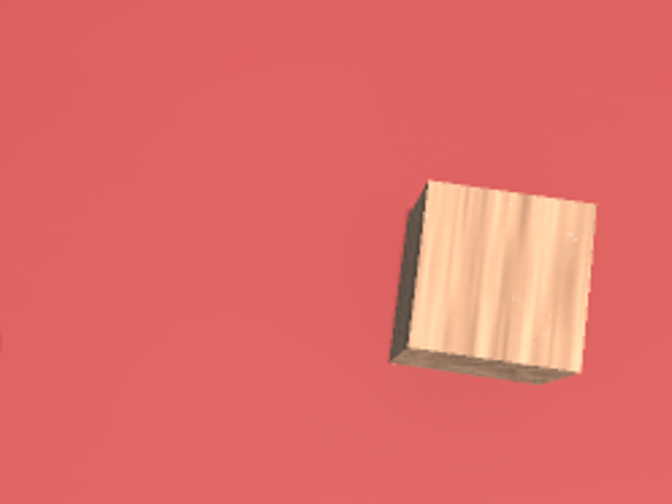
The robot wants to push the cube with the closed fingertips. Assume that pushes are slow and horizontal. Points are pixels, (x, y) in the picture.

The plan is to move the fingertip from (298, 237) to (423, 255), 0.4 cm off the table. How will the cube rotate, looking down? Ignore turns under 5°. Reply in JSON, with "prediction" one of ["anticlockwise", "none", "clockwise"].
{"prediction": "clockwise"}
